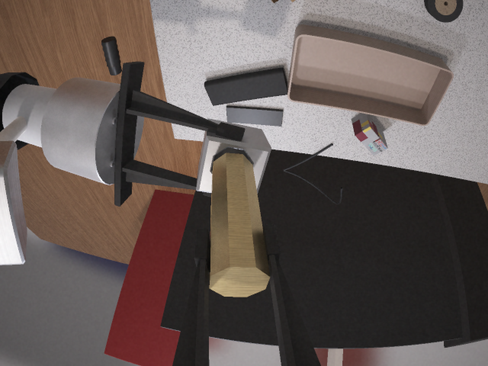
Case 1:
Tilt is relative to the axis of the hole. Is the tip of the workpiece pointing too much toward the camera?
Yes
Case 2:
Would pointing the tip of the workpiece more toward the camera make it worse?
Yes
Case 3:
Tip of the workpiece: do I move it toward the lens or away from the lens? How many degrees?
Away from the lens, 9°
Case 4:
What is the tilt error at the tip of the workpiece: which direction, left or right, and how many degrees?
Right, 3°
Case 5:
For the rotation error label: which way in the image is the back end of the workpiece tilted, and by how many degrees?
Left, 3°
